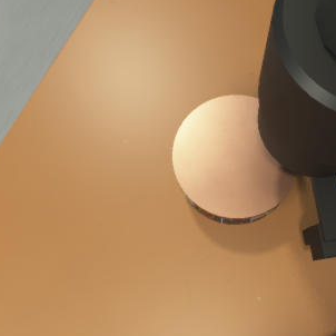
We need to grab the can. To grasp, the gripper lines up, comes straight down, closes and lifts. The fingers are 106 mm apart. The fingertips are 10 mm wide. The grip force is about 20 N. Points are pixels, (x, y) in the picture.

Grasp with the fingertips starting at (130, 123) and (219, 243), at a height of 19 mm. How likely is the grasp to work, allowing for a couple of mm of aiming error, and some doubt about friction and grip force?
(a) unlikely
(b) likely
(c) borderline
a
